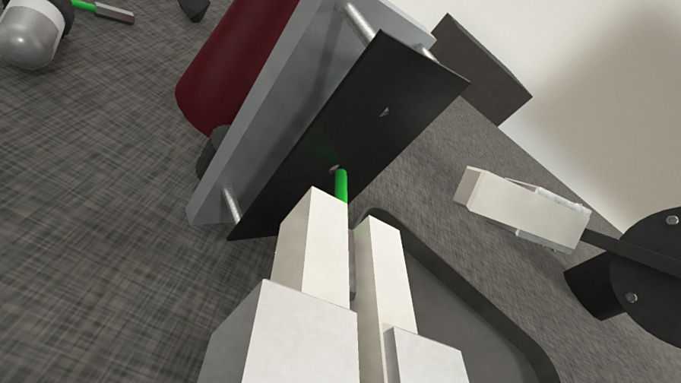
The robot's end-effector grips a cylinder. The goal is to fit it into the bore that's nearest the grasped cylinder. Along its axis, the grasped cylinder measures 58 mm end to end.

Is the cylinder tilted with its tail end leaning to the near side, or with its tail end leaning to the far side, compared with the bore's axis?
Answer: Near side
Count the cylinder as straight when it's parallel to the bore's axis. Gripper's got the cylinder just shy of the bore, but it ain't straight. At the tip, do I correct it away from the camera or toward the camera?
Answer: Toward
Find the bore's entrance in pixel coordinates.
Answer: (335, 169)
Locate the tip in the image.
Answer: (340, 173)
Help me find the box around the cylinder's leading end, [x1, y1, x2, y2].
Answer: [335, 168, 346, 177]
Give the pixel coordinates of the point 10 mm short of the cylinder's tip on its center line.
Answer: (341, 188)
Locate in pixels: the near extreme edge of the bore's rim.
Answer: (333, 166)
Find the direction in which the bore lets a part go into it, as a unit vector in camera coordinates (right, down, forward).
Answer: [-0.43, -0.80, 0.42]
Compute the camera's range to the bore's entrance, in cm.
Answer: 14.0 cm
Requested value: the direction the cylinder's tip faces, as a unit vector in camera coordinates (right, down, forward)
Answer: [0.00, -0.66, 0.75]
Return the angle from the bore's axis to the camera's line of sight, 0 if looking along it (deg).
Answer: 61
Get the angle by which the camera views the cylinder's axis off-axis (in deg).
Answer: 38
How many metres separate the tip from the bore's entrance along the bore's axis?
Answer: 0.003 m
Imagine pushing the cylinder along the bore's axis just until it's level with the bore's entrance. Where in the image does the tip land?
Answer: (338, 168)
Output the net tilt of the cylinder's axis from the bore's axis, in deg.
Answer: 33
